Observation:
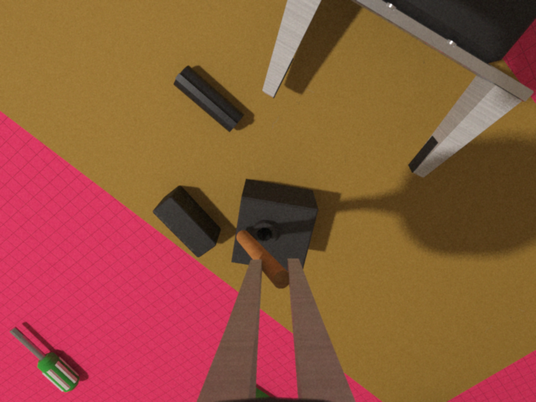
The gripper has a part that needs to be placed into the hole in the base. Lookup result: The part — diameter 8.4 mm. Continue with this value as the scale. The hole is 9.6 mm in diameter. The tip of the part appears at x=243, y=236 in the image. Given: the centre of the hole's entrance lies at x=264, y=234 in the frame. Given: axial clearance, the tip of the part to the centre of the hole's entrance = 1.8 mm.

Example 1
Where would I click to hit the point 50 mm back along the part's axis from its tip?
x=269, y=265

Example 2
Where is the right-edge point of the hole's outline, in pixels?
x=272, y=235

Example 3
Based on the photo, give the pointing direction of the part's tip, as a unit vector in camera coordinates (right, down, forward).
[-0.32, -0.18, 0.93]

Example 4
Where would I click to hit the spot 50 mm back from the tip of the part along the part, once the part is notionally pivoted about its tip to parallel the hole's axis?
x=233, y=286

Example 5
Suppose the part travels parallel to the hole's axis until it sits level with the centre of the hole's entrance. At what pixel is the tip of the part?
x=243, y=235

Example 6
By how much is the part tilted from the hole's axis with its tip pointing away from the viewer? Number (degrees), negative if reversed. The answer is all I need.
14.1

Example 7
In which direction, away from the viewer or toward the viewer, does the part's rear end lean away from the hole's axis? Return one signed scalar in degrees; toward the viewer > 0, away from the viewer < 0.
14.1

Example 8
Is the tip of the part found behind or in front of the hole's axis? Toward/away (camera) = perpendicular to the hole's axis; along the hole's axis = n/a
behind

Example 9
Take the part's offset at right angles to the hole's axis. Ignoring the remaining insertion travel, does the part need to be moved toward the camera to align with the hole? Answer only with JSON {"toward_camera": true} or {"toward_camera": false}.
{"toward_camera": true}

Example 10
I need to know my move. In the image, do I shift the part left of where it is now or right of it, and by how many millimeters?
Right of it, 13.3 mm

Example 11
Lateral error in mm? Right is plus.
-13.3 mm
